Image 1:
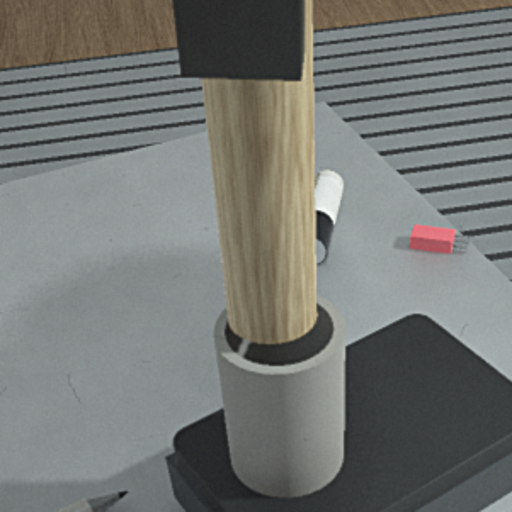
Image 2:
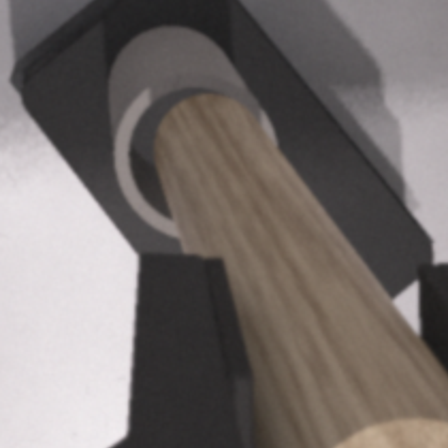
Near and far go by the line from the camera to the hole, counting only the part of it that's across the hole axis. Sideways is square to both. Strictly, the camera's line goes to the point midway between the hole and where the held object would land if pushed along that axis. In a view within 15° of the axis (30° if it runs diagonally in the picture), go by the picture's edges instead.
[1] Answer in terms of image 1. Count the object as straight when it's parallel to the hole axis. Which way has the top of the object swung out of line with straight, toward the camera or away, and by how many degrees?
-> Away from the camera, 2.1°
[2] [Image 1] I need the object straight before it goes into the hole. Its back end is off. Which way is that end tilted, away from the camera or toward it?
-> Away from the camera.
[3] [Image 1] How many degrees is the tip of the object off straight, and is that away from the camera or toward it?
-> 2.1°, toward the camera
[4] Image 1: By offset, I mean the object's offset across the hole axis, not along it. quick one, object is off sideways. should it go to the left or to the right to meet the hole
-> to the right
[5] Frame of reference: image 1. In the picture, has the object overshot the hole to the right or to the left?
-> It has overshot to the left.
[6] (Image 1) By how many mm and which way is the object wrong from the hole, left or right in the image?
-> 1.5 mm left
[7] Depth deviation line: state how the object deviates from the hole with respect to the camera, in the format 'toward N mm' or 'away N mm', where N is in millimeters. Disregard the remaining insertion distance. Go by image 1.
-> away 2.6 mm
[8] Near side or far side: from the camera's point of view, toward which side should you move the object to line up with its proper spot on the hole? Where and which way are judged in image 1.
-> Near side
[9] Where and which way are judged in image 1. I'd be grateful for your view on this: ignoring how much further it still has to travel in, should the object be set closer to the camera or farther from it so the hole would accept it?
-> closer
